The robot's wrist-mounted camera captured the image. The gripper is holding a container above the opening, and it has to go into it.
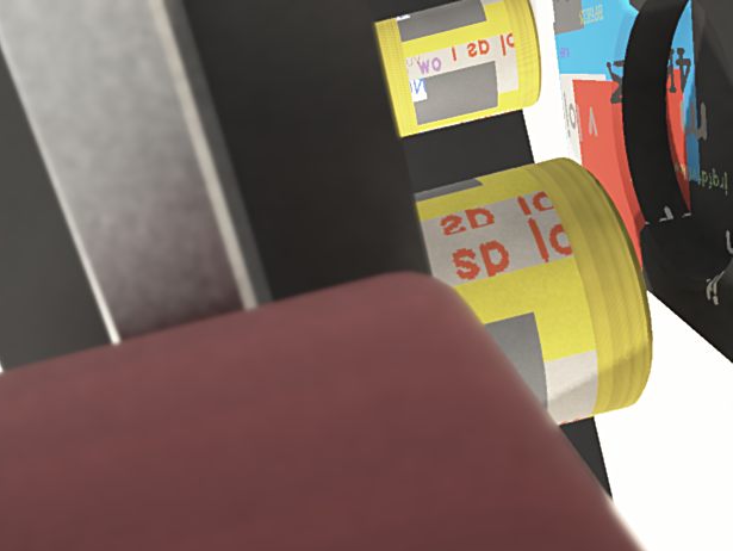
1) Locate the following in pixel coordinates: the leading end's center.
[592, 280]

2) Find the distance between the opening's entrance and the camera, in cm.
15.6 cm

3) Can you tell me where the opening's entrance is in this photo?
[664, 143]

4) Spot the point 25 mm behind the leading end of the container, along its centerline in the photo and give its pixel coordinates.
[490, 305]

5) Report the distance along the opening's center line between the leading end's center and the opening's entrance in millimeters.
18.9 mm

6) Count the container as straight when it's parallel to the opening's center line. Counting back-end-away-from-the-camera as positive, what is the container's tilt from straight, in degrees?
-5 degrees

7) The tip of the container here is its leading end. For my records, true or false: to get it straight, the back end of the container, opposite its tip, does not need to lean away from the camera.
False

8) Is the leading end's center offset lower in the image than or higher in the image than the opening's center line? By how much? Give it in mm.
Lower, 27.5 mm

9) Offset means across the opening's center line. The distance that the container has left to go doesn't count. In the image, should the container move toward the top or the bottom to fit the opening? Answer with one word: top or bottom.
top

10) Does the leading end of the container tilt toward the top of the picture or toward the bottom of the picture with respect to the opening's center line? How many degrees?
Up, 3°

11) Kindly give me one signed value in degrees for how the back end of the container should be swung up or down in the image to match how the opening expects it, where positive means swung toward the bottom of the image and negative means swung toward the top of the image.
-3°

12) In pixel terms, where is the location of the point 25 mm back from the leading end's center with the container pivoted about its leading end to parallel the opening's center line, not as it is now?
[488, 300]

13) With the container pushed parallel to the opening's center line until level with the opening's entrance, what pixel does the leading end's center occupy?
[674, 264]

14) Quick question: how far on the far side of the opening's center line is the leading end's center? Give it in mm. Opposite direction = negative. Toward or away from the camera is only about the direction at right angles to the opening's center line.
6.9

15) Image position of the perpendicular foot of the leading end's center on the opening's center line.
[577, 162]

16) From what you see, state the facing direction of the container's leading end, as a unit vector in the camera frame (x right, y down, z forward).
[0.97, -0.25, -0.04]
